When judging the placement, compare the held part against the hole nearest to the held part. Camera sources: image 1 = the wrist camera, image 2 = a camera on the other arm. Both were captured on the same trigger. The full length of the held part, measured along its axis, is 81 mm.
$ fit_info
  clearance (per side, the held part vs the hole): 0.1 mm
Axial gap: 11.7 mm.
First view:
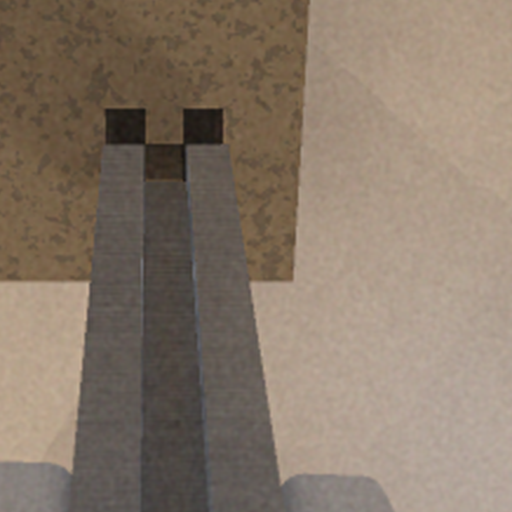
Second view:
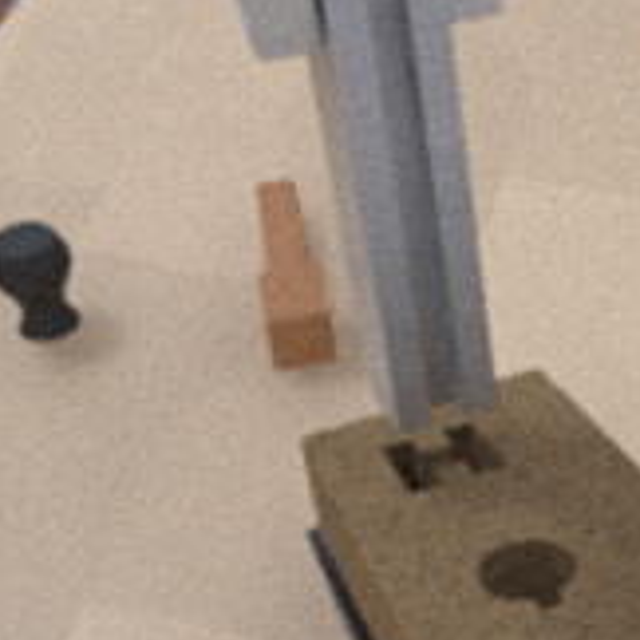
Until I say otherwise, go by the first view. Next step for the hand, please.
It's lined up and straight, so slide it straight in.
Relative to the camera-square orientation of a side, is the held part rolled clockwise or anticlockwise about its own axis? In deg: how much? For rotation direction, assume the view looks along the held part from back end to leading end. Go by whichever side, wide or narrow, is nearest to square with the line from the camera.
clockwise, 1°
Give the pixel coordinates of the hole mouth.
(164, 162)
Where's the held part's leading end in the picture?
(165, 197)
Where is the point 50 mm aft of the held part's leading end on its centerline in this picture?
(171, 424)
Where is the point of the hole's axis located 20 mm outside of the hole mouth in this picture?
(165, 225)
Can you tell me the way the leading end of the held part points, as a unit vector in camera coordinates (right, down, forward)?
[0.03, -0.41, 0.91]
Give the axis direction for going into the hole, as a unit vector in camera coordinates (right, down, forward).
[0.03, -0.41, 0.91]
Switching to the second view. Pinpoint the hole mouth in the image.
(442, 456)
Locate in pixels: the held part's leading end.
(433, 400)
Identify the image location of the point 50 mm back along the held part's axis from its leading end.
(389, 122)
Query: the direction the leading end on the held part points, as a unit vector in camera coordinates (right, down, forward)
[0.13, 0.84, 0.52]
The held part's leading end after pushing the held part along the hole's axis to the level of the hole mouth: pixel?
(441, 456)
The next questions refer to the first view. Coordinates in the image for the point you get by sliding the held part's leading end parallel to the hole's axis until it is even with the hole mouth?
(164, 162)
